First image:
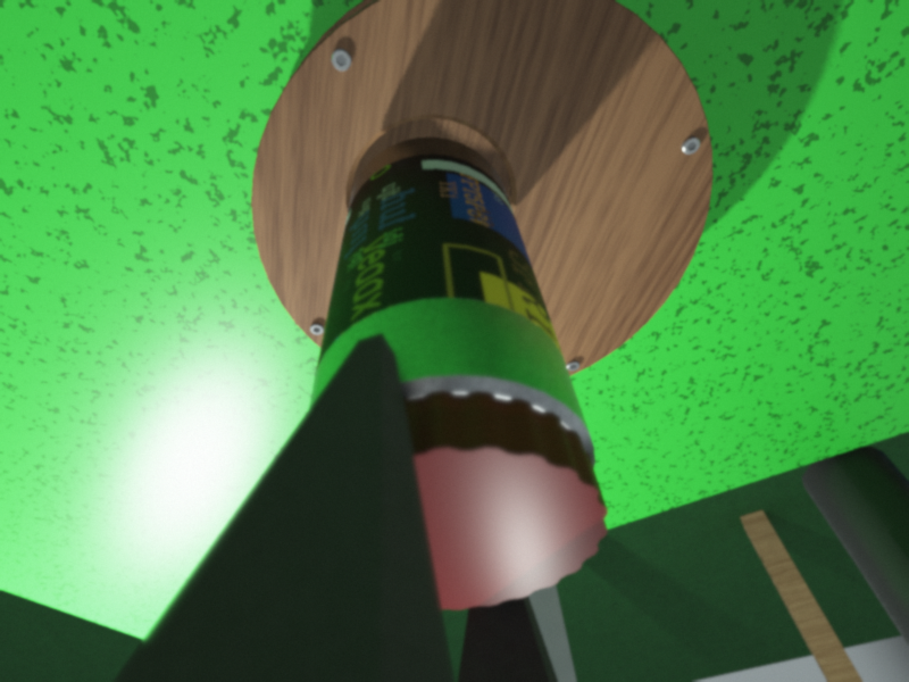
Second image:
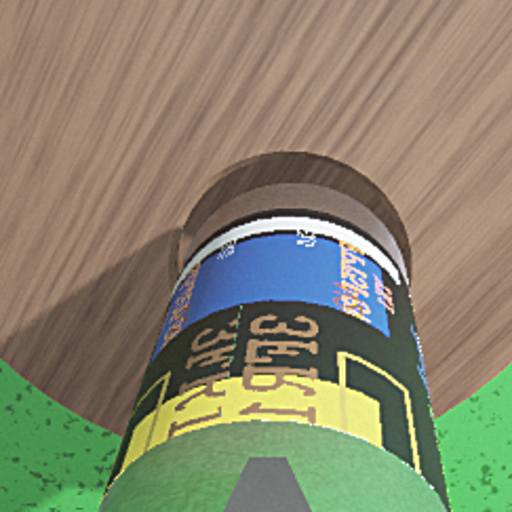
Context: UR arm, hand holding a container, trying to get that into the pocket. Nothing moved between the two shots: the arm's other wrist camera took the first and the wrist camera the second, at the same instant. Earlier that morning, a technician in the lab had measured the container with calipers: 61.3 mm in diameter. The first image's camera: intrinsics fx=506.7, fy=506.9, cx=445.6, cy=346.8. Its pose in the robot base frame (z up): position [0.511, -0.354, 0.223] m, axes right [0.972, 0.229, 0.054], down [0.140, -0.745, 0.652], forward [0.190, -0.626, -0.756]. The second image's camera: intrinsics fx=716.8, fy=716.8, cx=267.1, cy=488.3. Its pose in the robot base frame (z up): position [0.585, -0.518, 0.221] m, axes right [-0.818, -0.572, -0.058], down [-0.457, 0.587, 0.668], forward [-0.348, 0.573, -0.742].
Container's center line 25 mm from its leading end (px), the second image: (289, 342)
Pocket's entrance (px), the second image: (289, 279)
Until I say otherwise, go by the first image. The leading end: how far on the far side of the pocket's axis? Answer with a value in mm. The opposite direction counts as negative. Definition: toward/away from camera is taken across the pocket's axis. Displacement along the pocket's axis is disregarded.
0
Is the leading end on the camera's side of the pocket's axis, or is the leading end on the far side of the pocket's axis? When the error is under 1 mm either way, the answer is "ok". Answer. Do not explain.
ok
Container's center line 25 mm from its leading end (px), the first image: (431, 248)
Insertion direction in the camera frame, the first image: [-0.05, -0.65, 0.76]
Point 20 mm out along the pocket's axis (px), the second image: (286, 313)
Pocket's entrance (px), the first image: (432, 204)
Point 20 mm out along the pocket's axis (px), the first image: (433, 227)
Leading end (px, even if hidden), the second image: (292, 295)
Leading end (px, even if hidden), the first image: (429, 216)
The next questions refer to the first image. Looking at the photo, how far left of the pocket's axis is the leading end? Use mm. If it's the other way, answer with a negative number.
1
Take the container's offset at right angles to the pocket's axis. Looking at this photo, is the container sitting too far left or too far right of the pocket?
It's sitting too far left.
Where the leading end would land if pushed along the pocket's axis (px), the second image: (294, 279)
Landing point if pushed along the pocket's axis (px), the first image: (428, 205)
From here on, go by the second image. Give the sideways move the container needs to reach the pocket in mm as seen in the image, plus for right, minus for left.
-1 mm
